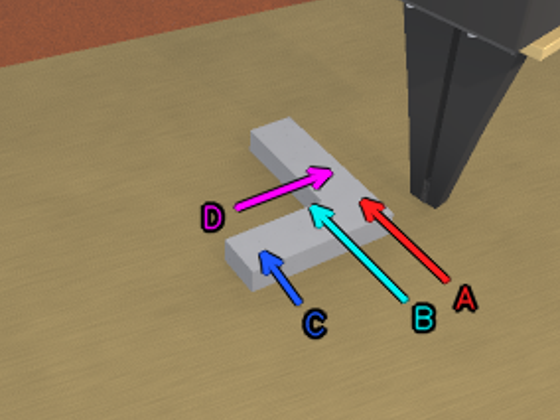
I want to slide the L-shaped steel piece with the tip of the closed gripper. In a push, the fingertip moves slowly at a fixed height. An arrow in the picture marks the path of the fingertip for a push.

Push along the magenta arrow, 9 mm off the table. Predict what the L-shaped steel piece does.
It slides, and turns clockwise by about 10° (seen from above).
